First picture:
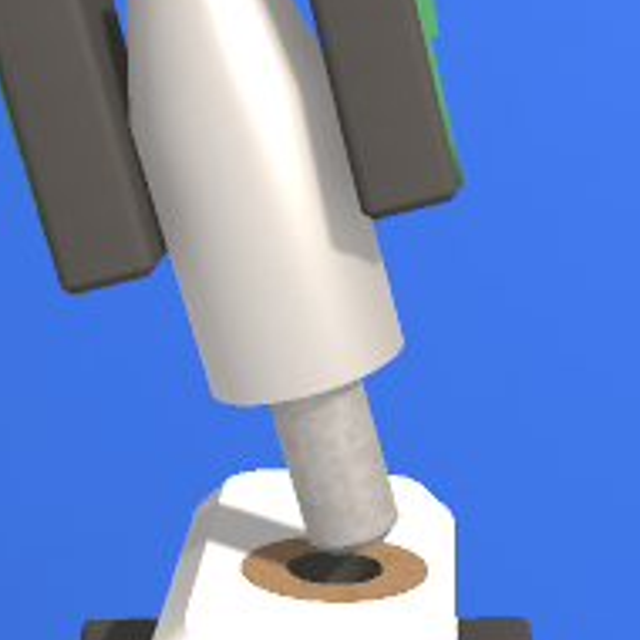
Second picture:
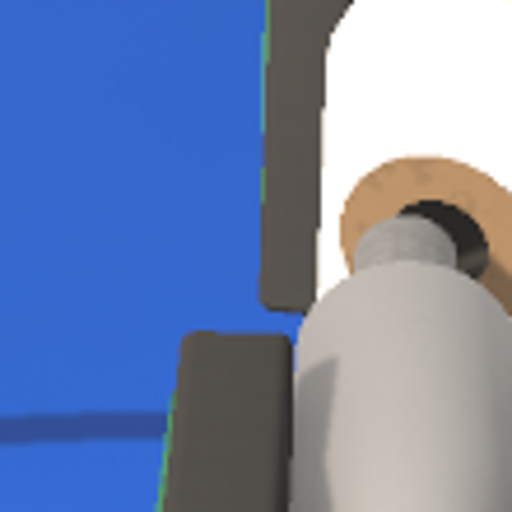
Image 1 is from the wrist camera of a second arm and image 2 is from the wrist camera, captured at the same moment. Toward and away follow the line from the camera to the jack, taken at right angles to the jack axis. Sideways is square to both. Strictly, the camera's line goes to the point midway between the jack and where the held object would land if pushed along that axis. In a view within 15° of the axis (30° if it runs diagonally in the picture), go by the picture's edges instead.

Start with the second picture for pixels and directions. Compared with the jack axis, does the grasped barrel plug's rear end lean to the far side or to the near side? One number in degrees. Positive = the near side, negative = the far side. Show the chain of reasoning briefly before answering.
Leading end at (405, 253)
20 mm back along its center line: (409, 455)
If it were straight, that would be at (291, 458)
The difference has a component of 48.0 px to the near side
At about 16.42 px/mm, that's 48.0 / 16.42 = 2.9 mm
Its rear end leans asin(2.9 / 20) = 8° that way, so its leading end points to the far side
Final answer: 8
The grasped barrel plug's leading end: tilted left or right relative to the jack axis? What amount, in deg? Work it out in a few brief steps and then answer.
Leading end at (405, 253)
20 mm back along its center line: (409, 455)
If it were straight, that would be at (291, 458)
The difference has a component of 101.8 px right
At about 20.85 px/mm, that's 101.8 / 20.85 = 4.9 mm
Its rear end leans asin(4.9 / 20) = 14° that way, so its leading end points left
Final answer: left, 14 degrees
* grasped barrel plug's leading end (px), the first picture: (357, 539)
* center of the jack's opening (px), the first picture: (334, 568)
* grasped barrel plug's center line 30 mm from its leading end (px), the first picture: (213, 34)
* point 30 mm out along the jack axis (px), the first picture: (347, 49)
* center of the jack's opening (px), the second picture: (437, 246)
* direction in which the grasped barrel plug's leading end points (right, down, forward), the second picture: [-0.05, -0.50, 0.86]
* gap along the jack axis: 2.0 mm
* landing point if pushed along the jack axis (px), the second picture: (415, 235)
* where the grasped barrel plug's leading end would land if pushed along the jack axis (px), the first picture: (356, 571)
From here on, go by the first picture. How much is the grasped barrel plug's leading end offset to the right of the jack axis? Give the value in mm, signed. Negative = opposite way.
1.3
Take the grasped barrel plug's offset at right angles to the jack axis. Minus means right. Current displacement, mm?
-1.3 mm
